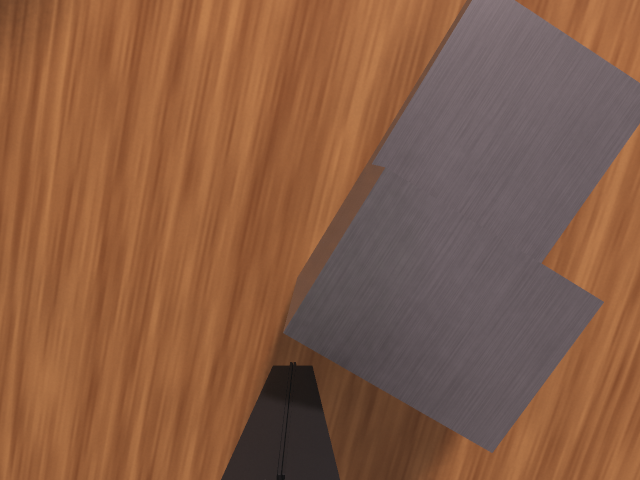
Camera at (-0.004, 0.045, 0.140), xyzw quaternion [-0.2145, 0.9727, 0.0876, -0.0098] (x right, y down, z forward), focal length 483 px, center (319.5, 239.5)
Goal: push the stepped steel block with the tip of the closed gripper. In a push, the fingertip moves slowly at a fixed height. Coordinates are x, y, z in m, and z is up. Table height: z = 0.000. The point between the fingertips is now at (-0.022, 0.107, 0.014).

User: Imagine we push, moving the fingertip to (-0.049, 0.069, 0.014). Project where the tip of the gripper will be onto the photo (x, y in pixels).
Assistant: (441, 305)

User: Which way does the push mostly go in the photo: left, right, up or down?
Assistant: right

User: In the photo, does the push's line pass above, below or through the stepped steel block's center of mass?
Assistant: Below it

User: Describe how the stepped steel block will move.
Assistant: It slides, and turns counterclockwise by about 15° (seen from above).

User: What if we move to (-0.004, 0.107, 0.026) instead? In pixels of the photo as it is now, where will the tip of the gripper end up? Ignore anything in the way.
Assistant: (224, 377)
